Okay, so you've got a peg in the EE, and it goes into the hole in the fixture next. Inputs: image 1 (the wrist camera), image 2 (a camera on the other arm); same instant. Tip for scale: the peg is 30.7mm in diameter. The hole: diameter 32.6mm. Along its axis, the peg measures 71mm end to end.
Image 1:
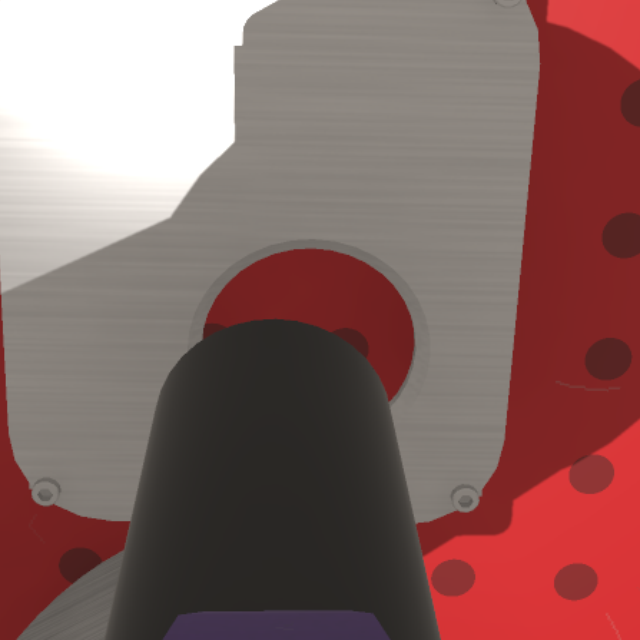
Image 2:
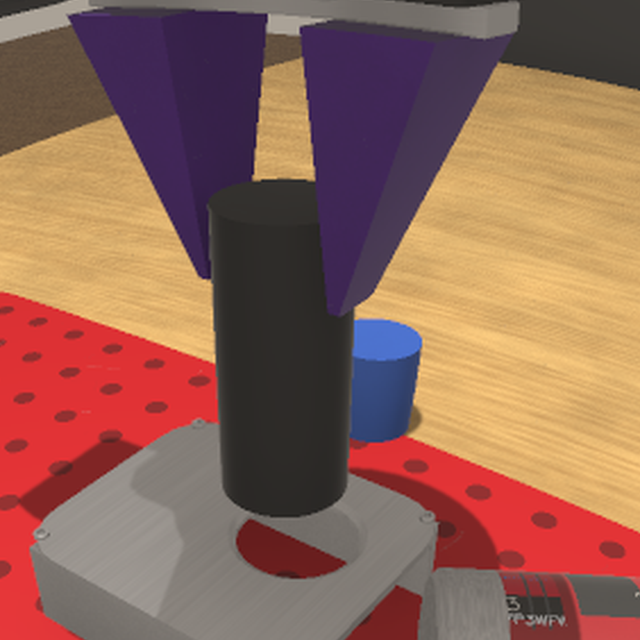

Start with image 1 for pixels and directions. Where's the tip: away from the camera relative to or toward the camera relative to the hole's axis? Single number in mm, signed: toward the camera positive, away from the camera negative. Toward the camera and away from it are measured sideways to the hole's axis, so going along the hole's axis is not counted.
0.5
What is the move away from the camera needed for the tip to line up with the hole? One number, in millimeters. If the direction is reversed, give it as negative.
0.5
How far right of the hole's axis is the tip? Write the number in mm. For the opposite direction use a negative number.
-5.4
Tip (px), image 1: [273, 427]
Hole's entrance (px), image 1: [309, 353]
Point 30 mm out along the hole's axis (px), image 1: [318, 476]
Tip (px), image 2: [284, 479]
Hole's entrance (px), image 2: [297, 533]
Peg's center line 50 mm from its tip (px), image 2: [283, 291]
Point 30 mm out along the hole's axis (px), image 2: [298, 436]
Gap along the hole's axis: 20.2 mm
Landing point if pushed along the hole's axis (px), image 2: [285, 543]
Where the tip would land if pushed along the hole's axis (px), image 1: [273, 351]
